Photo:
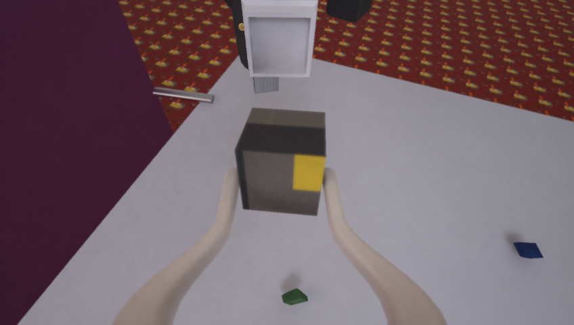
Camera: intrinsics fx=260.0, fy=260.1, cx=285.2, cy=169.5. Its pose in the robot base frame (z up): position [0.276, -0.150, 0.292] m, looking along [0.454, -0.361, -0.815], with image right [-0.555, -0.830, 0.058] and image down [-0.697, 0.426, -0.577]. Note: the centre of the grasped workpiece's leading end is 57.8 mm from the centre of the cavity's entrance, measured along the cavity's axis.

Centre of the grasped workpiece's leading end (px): [287, 139]
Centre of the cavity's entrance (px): [279, 48]
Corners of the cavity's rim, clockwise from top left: [247, 16], [310, 17], [306, 74], [253, 73]
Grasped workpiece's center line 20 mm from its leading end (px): [280, 180]
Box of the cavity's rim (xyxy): [247, 16, 310, 74]
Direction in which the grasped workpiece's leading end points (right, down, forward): [0.10, -0.66, 0.75]
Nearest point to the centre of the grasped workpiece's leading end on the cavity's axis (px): [278, 137]
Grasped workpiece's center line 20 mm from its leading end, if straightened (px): [288, 189]
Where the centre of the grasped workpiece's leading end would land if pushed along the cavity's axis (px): [286, 50]
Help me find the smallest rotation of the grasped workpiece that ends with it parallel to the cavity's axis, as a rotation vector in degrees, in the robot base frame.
[-6, -10, 7]
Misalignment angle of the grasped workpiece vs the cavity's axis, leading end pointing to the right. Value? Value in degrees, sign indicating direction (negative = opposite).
+6.3
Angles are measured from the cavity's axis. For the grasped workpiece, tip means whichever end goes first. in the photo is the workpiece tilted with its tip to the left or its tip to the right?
right
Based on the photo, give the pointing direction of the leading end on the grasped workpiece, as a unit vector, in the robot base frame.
[0.74, -0.63, -0.22]
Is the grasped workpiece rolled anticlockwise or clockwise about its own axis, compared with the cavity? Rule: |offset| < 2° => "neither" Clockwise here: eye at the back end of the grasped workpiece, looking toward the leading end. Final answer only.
neither
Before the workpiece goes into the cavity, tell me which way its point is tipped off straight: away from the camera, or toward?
Away
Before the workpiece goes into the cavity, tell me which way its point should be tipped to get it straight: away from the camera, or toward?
Toward
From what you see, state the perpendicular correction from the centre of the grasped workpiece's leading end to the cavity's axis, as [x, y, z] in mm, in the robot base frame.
[1.8, 2.7, 0.8]
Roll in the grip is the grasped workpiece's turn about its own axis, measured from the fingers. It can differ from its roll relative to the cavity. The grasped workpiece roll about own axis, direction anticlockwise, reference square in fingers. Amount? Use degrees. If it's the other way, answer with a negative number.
-0.2
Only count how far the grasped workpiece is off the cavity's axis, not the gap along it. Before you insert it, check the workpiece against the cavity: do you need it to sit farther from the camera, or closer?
Closer
